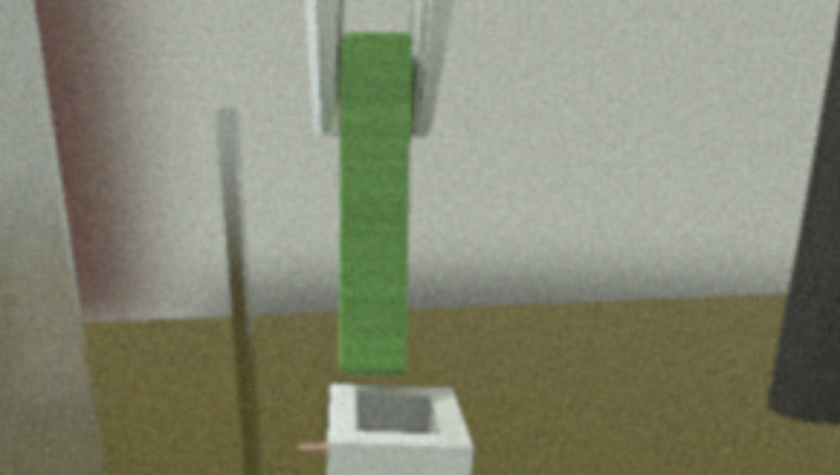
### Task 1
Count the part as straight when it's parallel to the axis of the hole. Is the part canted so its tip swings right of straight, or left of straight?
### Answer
Right
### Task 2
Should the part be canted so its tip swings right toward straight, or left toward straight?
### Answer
Left
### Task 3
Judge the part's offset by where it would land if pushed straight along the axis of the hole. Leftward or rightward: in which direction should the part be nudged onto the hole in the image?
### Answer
Rightward
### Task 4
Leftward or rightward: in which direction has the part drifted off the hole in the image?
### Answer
Leftward
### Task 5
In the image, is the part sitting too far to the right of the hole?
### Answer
No
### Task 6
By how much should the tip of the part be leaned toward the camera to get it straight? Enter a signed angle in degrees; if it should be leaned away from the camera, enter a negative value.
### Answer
-10°
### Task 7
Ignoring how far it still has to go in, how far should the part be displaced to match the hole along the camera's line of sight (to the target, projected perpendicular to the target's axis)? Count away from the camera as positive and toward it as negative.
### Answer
-9.8 mm
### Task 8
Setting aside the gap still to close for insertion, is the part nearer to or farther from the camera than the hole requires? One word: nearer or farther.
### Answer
farther
